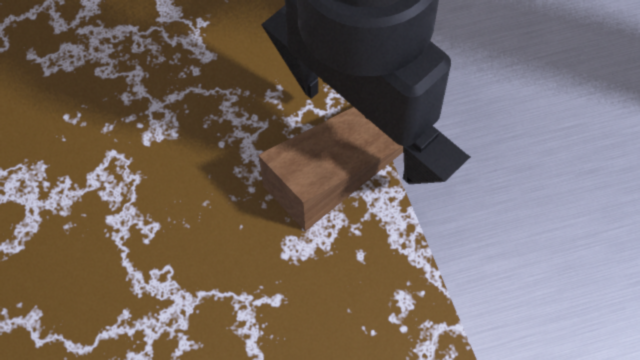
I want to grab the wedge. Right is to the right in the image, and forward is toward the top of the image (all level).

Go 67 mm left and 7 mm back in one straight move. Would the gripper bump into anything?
Yes
